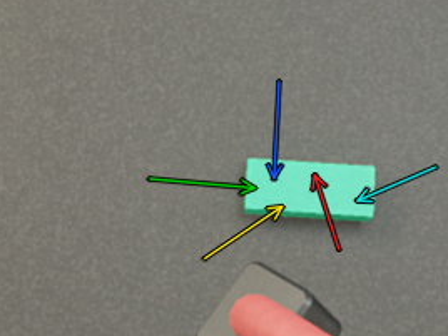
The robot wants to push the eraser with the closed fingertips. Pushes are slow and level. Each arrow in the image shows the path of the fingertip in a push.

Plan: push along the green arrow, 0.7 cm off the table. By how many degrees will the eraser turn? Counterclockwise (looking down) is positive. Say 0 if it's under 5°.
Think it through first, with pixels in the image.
The push goes from [149, 178] to [254, 188].
In the image, it goes mostly right.
The center of mass is at [309, 190].
The push's line passes through the center of mass.
Pushing right, through the center of mass, slides it with almost no turn.
Answer: 0
